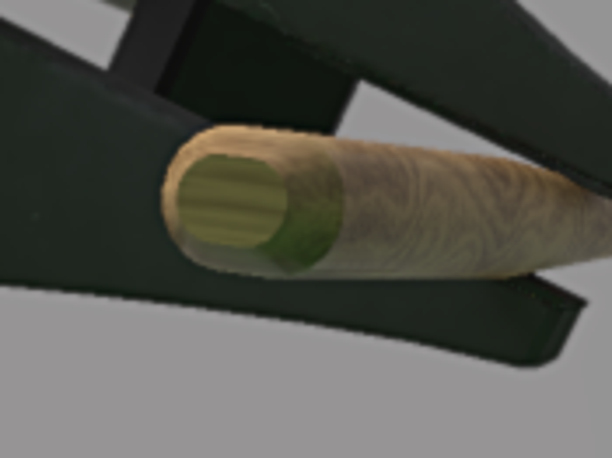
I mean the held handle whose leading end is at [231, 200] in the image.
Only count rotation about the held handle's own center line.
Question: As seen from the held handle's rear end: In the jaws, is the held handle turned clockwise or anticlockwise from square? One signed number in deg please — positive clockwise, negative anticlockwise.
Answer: 18.4

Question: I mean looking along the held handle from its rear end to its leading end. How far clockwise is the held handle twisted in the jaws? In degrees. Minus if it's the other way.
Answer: 18.4
